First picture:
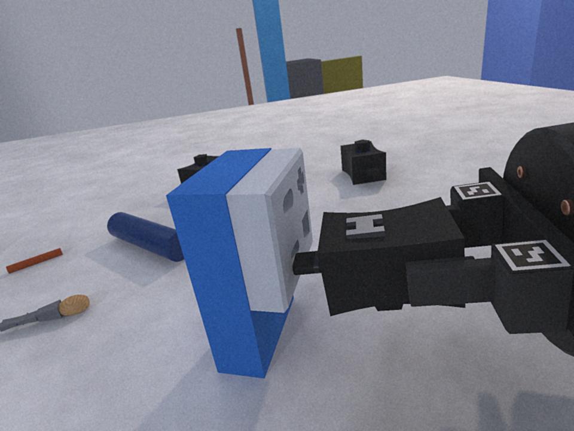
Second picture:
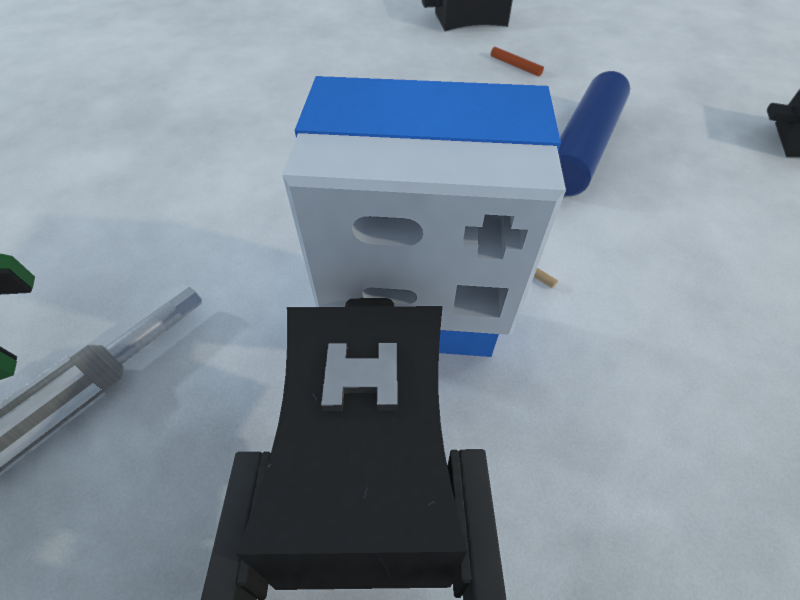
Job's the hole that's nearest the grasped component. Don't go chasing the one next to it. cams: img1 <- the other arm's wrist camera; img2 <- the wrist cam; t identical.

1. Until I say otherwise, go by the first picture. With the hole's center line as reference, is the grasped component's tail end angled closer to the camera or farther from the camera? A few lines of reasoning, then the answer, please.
If it were straight, the grasped component would be seen about 75° from end-on
It's seen about 77° from end-on
Its tail end leans 77 - 75 = 2° farther from the camera, so its tip points closer to the camera
Answer: Farther
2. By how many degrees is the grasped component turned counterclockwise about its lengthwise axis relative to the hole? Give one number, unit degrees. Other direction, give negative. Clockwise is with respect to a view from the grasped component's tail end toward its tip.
0
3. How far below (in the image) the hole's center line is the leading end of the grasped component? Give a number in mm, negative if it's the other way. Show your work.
Tip at (295, 263), hole at (295, 251)
Gap along the axis ≈ 0.9 mm
Pushed straight in, it lands at (293, 263)
Its miss has a component of 12.6 px down in the image
Scale that way ≈ 2.26 px/mm
Offset = 12.6 / 2.26 = 5.6 mm
Answer: 5.6
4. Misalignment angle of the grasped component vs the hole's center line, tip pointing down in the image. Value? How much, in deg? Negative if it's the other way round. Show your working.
Tip at (295, 263)
50 mm back along its center line: (413, 252)
If it were straight, that would be at (415, 267)
The difference has a component of 15.4 px up in the image
At about 2.48 px/mm, that's 15.4 / 2.48 = 6.2 mm
Its tail end leans asin(6.2 / 50) = 7° that way, so its tip points down in the image
Answer: 7
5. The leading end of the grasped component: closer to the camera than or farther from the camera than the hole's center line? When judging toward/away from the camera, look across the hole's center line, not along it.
Closer
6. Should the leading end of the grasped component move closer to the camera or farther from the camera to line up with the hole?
Farther
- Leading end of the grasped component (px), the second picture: (369, 303)
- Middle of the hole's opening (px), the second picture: (389, 295)
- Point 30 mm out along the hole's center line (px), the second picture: (376, 398)
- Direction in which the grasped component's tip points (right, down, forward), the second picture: [-0.01, -0.75, 0.66]
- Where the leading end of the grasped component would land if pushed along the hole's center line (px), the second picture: (370, 301)
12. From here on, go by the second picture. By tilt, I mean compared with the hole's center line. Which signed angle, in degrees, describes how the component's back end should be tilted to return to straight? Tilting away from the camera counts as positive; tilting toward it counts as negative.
+6°
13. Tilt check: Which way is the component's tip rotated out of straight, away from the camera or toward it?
The tip is rotated 6° away from the camera.
